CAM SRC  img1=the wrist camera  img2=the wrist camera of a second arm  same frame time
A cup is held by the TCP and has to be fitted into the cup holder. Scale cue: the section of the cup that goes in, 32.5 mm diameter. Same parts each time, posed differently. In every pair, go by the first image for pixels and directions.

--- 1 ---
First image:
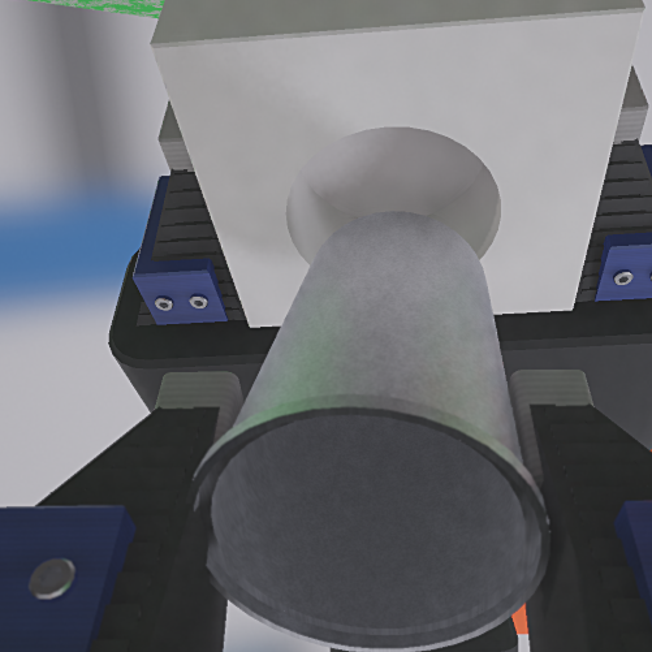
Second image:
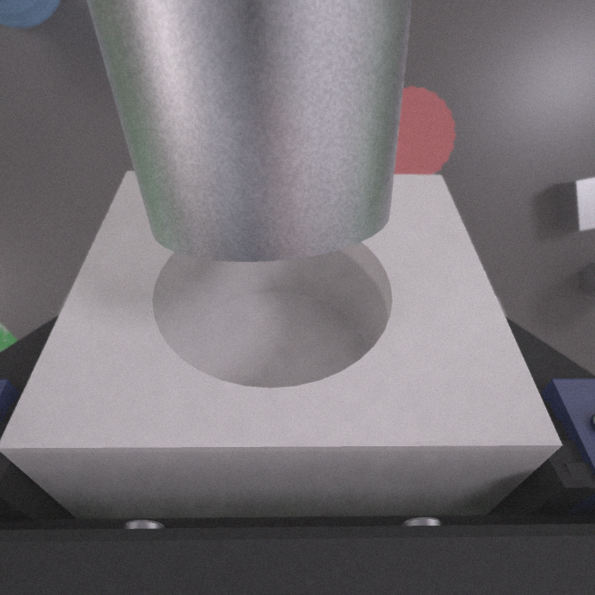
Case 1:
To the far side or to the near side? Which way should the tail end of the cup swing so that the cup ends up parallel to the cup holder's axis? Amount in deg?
18 deg to the far side

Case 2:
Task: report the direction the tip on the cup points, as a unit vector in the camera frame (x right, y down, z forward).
[0.08, -0.60, 0.79]

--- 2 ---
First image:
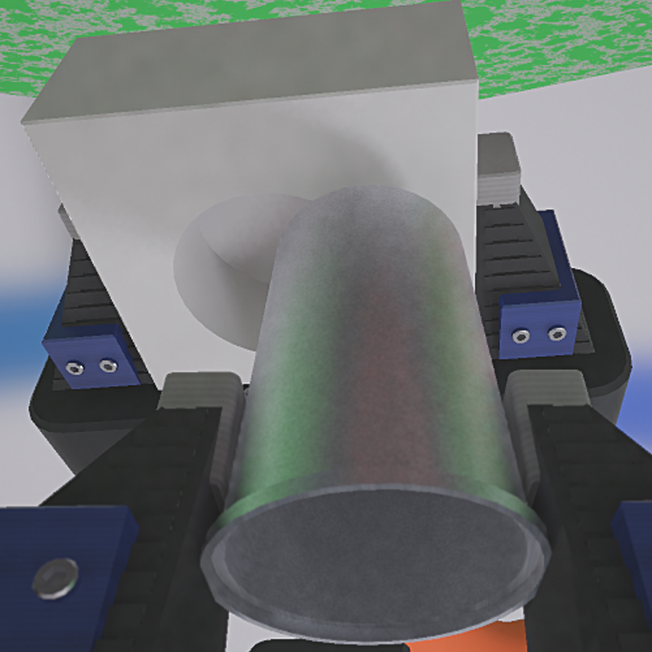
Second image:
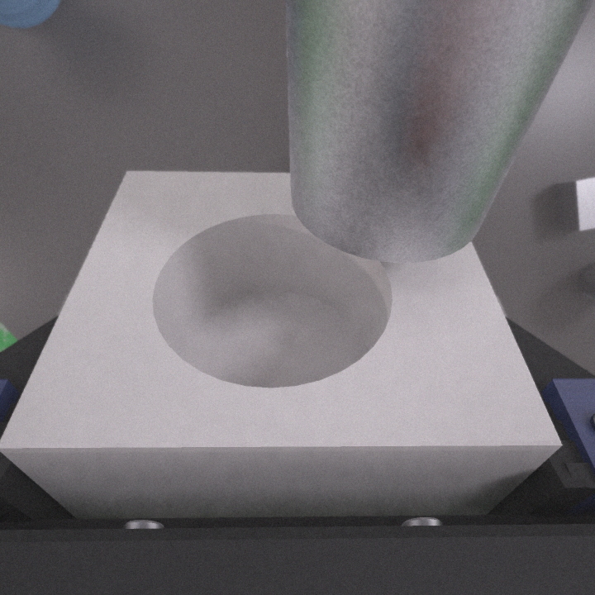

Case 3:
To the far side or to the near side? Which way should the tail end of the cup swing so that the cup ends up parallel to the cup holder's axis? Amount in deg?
0 deg

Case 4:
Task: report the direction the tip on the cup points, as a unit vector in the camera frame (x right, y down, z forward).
[-0.03, -0.76, 0.65]

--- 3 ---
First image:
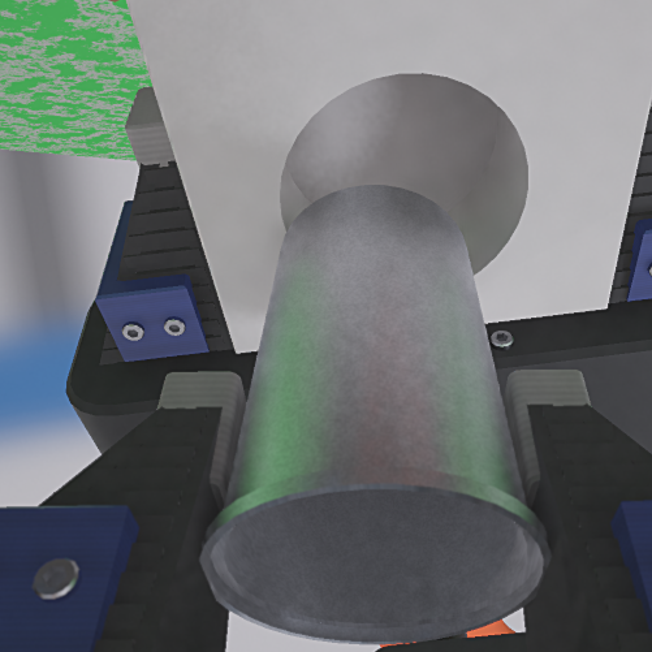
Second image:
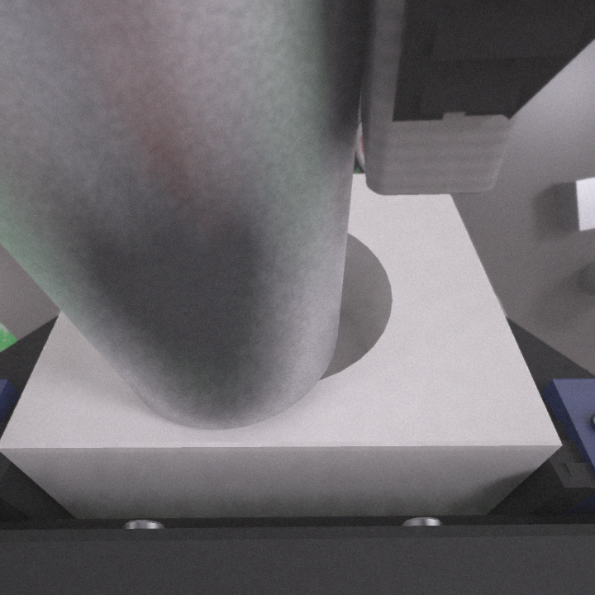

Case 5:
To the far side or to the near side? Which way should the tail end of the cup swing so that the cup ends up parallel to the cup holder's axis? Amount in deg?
2 deg to the near side

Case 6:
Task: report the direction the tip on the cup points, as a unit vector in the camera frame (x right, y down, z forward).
[-0.01, -0.76, 0.65]

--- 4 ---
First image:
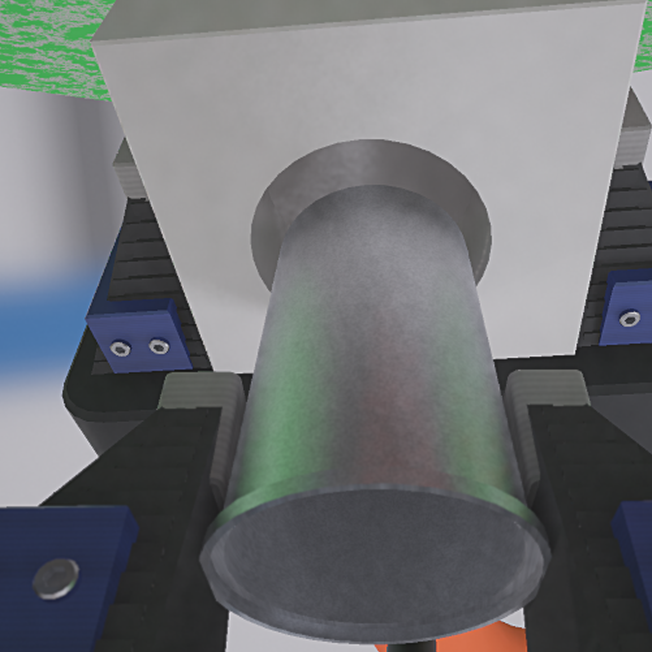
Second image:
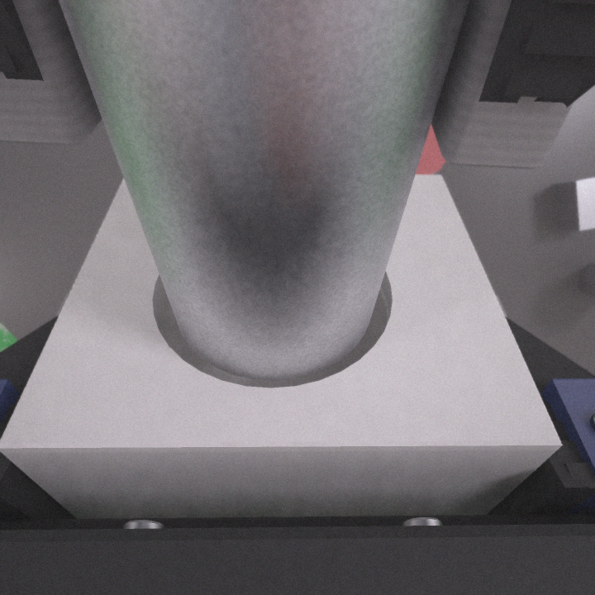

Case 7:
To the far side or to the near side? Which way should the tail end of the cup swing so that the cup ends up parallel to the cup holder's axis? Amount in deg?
0 deg

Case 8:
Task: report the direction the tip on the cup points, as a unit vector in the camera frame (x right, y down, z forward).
[-0.01, -0.76, 0.65]

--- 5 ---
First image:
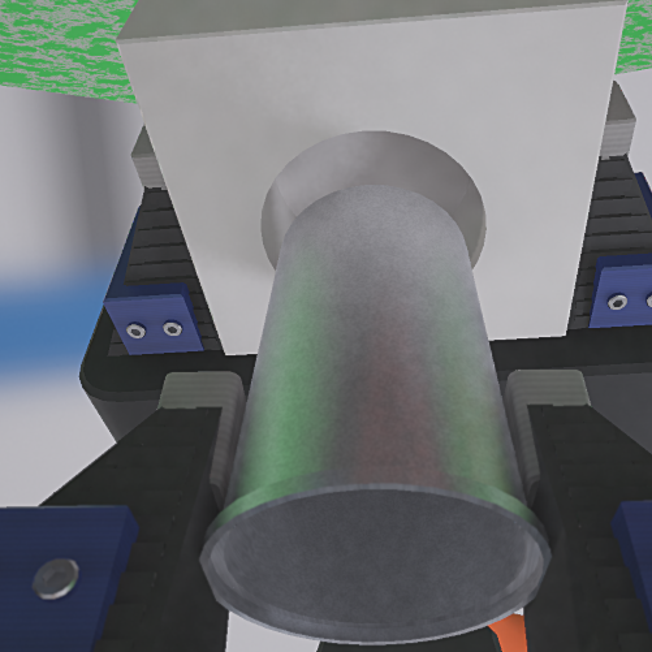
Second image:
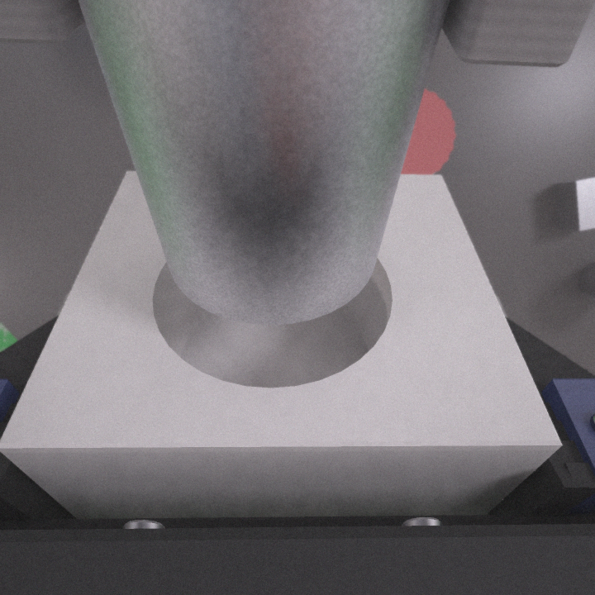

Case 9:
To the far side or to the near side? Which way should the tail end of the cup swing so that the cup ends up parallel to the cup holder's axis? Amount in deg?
0 deg

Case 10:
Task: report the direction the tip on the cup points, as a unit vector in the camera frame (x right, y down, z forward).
[-0.01, -0.76, 0.65]

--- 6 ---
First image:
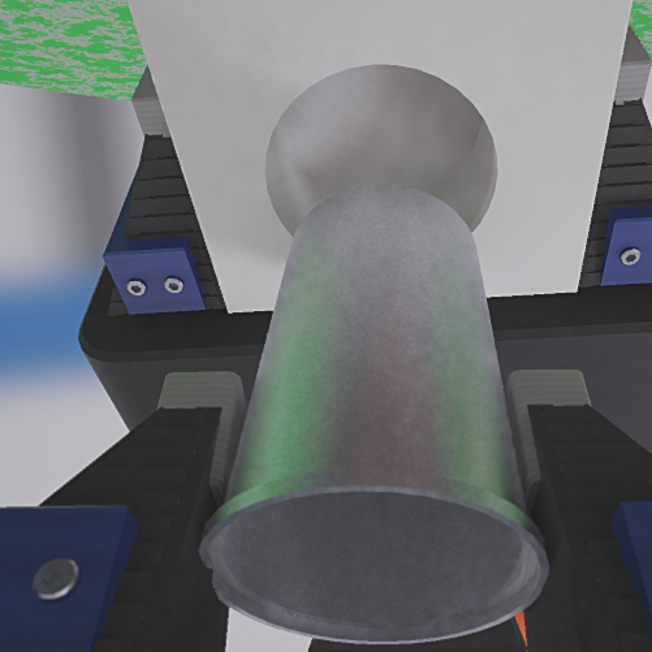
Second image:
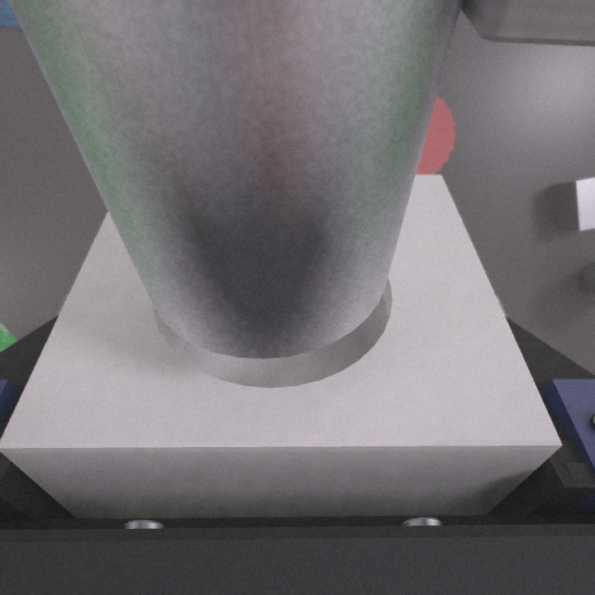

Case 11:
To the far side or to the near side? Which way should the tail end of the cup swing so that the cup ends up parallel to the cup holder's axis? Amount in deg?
0 deg

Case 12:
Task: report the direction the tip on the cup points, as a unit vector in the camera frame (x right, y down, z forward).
[0.02, -0.76, 0.65]
